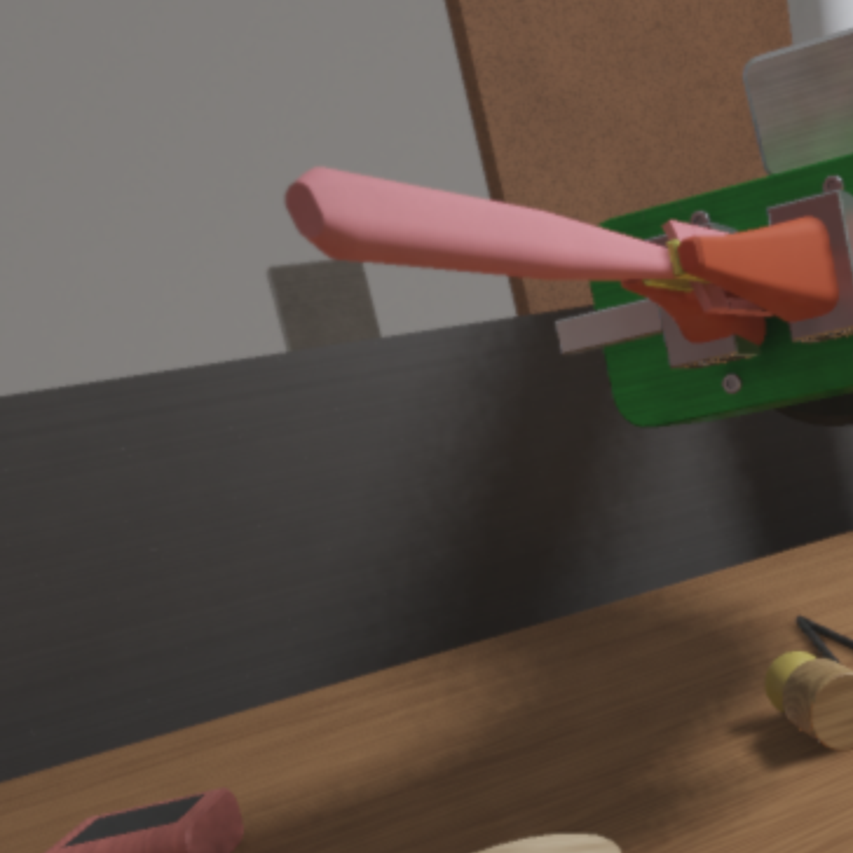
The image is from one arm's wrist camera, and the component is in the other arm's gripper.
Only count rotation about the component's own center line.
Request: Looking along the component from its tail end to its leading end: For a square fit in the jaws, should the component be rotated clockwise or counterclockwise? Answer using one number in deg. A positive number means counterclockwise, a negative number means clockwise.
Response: 16
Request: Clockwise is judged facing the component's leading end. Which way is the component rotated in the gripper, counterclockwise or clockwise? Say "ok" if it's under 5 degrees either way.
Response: counterclockwise
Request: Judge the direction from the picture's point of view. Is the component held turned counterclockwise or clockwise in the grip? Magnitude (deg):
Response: 16 degrees counterclockwise
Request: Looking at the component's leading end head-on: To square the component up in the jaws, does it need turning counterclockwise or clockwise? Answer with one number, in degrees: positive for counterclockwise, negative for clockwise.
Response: -16
